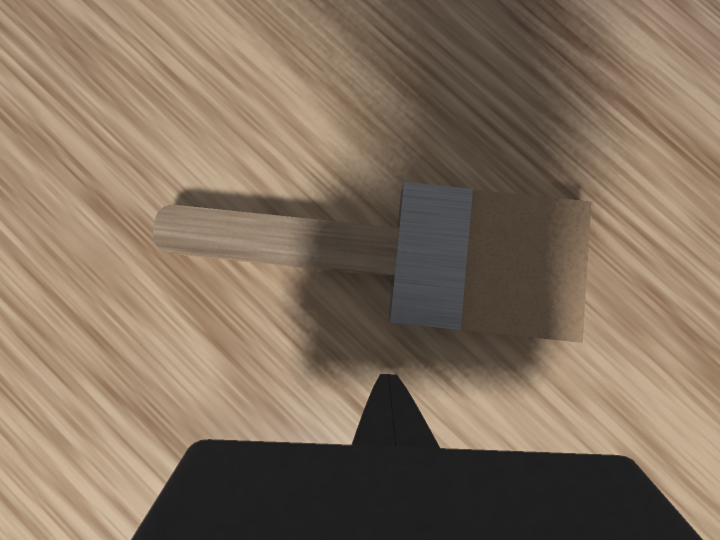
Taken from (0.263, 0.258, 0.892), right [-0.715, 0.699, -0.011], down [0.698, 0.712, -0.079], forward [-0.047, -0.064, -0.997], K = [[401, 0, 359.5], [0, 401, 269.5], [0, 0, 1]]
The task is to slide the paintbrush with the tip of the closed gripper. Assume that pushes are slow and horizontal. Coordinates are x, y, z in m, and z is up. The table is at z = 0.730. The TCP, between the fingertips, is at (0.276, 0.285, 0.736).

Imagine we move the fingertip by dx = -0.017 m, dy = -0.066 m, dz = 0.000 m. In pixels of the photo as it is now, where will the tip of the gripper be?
(299, 225)

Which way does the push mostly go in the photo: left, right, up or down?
up

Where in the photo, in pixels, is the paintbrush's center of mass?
(412, 255)

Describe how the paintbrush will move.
It slides, and turns clockwise by about 10° (seen from above).
